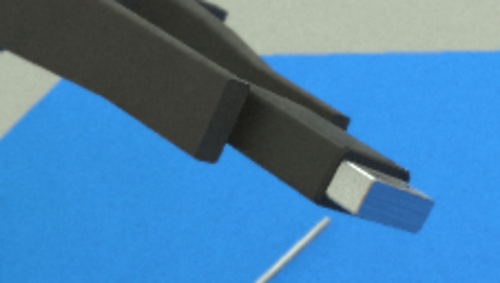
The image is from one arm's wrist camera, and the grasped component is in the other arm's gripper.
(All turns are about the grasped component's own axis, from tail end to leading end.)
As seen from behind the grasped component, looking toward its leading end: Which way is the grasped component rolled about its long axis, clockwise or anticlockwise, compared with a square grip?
anticlockwise

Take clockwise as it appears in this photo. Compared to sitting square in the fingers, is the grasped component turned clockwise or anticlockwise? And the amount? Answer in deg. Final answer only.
clockwise, 4°
